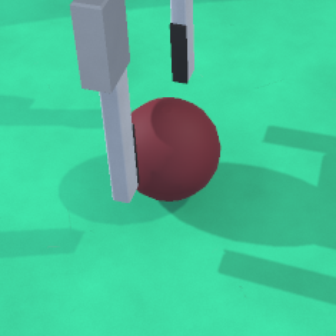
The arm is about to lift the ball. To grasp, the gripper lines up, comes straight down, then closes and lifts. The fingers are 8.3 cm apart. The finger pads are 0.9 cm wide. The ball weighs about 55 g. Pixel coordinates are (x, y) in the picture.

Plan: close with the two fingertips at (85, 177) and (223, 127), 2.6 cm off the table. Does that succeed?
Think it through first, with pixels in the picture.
Way in: clear.
The fingers overlap it by 3.0 cm from their tips.
Width at the pads: 5.5 cm
Once gripped, the pads press on it head-on.
Weight: about 55 g
Center of mass: (168, 149), 0.4 cm horizontally from the middle of where it's gripped
The pads can hold that.
Answer: Yes.
